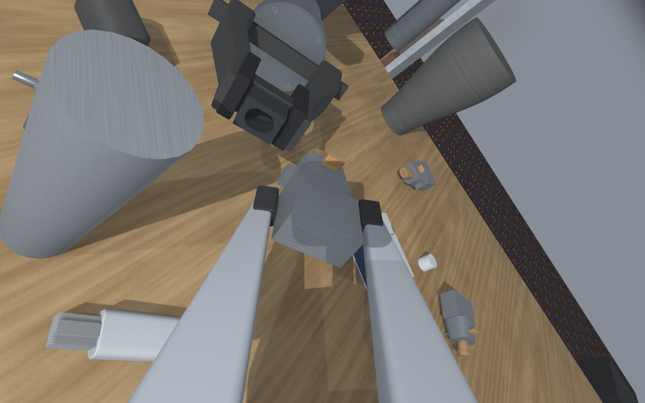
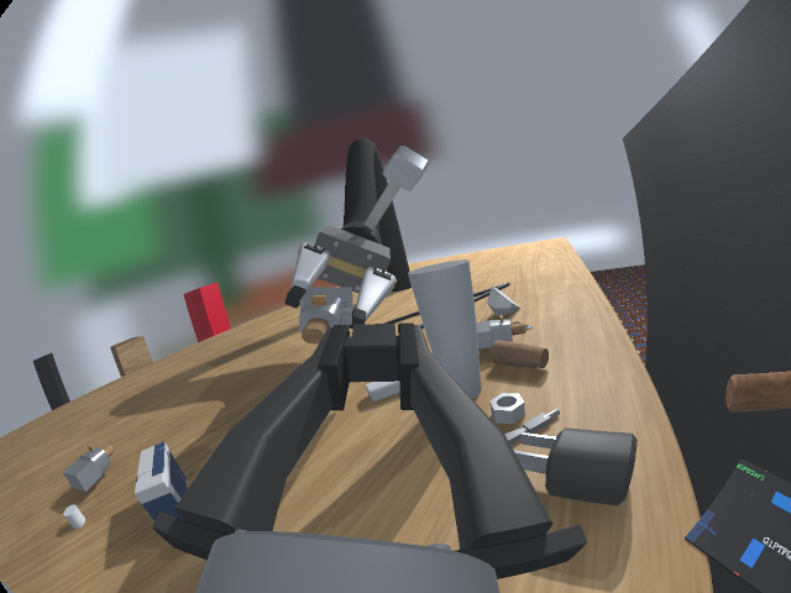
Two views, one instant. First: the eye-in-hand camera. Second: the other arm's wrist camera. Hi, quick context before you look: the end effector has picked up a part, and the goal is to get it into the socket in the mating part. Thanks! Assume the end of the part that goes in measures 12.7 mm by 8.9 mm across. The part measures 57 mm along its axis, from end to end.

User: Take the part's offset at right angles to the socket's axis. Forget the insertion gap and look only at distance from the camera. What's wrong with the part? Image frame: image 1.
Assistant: Too far from the camera.

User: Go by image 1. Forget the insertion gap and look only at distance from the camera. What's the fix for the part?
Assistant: Move it toward the camera.
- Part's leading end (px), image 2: (312, 336)

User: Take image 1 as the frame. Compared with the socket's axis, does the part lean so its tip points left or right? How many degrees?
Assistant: Left, 1°

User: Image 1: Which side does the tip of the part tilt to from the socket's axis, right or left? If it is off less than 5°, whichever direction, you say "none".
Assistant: none
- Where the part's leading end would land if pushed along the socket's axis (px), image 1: (318, 155)
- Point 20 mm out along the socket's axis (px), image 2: (377, 320)

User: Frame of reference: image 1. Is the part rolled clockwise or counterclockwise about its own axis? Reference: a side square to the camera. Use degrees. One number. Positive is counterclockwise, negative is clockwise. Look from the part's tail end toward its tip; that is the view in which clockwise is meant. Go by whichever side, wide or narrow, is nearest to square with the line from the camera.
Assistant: -30

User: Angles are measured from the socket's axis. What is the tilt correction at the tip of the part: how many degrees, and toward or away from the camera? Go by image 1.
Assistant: 2° away from the camera

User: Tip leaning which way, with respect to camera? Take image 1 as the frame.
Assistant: Toward the camera.

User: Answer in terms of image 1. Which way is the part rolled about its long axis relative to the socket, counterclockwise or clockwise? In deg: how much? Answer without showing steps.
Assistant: Counterclockwise, 3°
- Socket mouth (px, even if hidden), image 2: (375, 338)
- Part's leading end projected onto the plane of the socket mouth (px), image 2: (311, 338)
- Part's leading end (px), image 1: (318, 157)
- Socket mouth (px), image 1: (259, 121)
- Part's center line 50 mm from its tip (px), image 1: (317, 228)

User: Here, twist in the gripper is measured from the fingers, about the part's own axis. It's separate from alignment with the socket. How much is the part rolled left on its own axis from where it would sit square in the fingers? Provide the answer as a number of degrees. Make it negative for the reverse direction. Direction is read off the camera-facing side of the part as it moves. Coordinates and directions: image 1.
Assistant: -21
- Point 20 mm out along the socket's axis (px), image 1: (252, 141)
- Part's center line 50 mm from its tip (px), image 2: (329, 302)
